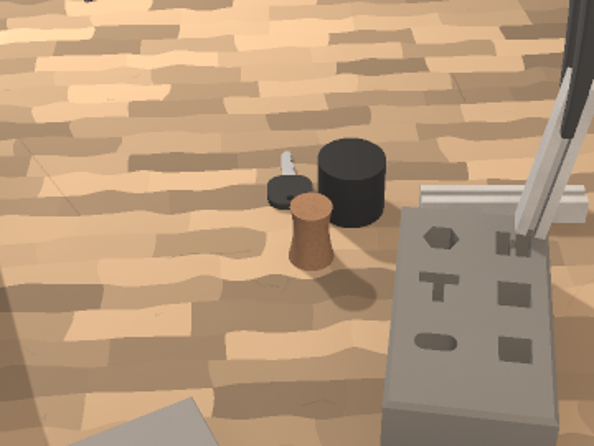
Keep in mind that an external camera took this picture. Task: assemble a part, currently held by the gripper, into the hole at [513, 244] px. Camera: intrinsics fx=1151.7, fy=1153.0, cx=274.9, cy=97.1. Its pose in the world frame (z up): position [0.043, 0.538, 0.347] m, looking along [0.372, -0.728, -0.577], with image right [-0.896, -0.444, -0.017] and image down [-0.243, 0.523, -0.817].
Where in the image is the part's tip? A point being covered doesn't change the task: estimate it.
(529, 226)
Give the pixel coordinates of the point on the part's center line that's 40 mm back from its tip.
(558, 150)
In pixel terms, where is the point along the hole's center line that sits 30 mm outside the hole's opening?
(521, 185)
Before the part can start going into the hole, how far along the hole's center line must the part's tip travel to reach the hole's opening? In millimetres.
2.1 mm
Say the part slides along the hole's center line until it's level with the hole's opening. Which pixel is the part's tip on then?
(529, 230)
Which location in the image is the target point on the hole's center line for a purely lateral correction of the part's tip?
(513, 240)
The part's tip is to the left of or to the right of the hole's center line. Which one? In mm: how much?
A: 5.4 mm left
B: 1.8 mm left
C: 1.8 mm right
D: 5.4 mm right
D
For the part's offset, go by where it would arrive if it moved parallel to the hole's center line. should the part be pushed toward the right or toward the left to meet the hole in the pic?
toward the left
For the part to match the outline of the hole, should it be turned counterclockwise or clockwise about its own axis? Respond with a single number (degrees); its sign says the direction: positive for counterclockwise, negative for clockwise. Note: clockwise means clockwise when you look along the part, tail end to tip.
0
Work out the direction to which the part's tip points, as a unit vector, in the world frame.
[0.15, 0.05, -0.99]
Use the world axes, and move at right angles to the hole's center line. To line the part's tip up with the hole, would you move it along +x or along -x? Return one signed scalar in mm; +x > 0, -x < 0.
3.4
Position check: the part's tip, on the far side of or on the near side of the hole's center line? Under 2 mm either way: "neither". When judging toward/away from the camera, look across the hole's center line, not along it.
Far side
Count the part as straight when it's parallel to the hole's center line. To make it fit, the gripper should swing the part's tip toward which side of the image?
Right
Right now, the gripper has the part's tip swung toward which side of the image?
Left
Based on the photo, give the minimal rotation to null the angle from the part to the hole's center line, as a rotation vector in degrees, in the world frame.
[-3, 9, 0]
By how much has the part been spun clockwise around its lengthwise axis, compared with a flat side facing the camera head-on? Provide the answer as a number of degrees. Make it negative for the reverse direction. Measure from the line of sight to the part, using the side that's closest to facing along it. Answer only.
-15
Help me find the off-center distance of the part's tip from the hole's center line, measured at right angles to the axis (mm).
11.2 mm
